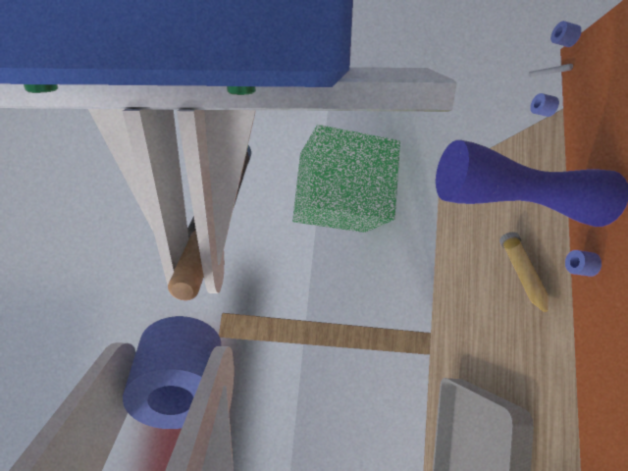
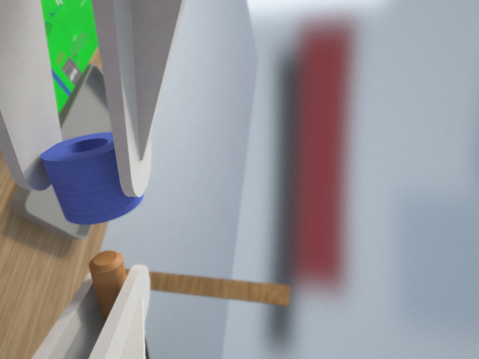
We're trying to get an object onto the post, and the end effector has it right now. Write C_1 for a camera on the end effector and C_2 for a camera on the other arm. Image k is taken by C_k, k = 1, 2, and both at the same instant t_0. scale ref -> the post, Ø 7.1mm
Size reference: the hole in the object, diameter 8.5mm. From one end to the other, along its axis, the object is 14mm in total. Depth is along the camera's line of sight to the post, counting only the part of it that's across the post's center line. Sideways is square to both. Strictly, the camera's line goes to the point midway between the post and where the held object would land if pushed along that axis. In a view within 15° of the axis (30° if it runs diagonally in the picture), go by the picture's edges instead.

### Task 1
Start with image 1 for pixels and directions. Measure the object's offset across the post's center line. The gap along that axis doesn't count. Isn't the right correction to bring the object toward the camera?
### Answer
Yes
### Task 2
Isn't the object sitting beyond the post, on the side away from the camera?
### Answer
Yes
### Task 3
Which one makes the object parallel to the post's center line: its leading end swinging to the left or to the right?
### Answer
right
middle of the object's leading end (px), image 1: [181, 344]
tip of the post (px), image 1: [182, 291]
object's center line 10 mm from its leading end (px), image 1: [174, 382]
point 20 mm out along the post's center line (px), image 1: [155, 356]
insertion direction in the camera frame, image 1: [-0.02, -0.50, 0.87]
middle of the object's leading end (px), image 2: [105, 204]
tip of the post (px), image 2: [105, 257]
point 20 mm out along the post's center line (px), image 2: [86, 177]
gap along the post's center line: 9.3 mm
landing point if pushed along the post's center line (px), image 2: [112, 236]
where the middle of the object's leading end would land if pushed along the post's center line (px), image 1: [191, 316]
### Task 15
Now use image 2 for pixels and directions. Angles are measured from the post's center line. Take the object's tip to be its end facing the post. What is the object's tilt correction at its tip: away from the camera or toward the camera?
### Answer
The tip needs 4° away from the camera.
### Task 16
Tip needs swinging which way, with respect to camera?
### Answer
Away from the camera.
